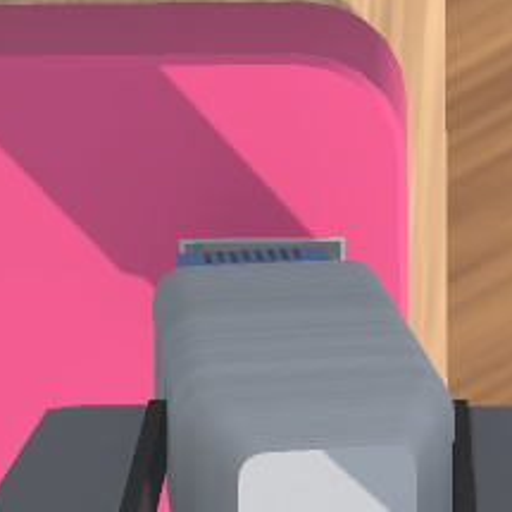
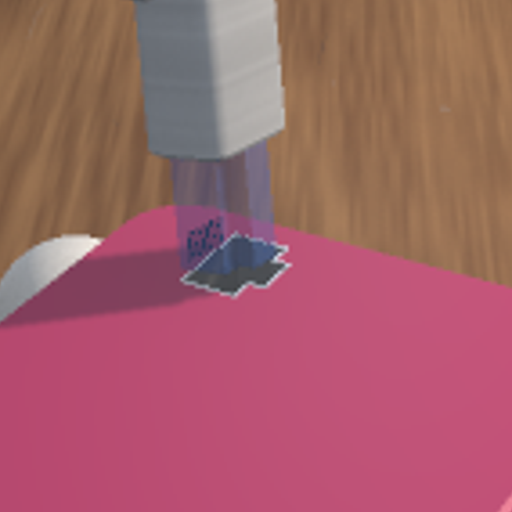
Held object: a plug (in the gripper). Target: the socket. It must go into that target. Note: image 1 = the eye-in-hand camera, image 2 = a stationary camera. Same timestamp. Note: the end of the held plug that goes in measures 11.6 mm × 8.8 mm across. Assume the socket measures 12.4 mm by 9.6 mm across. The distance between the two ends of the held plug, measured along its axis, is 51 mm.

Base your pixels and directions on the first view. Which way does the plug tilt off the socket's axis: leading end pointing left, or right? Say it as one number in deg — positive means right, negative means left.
-7

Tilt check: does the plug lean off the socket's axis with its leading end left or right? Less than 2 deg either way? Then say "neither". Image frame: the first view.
Left

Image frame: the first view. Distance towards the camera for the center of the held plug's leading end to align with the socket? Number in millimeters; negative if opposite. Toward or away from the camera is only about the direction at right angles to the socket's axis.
0.0

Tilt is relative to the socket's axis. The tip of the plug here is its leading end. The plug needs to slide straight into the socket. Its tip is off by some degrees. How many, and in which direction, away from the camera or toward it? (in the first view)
10 degrees, away from the camera.
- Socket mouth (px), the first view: (263, 286)
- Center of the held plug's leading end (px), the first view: (250, 291)
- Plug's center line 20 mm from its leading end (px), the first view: (274, 359)
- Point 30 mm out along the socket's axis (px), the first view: (235, 459)
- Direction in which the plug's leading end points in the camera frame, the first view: [-0.17, -0.02, 0.99]
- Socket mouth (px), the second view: (234, 264)
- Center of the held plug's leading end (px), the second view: (228, 257)
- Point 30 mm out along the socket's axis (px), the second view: (222, 47)
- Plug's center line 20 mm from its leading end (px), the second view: (214, 102)
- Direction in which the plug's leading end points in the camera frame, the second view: [0.09, 0.98, 0.20]
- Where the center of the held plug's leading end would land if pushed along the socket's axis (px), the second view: (229, 267)
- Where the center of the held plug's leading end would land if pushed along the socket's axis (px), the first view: (251, 284)

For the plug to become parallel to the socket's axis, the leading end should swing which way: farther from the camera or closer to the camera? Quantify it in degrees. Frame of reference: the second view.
12 deg farther

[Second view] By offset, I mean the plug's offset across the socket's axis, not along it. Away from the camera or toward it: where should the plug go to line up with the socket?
Away from it
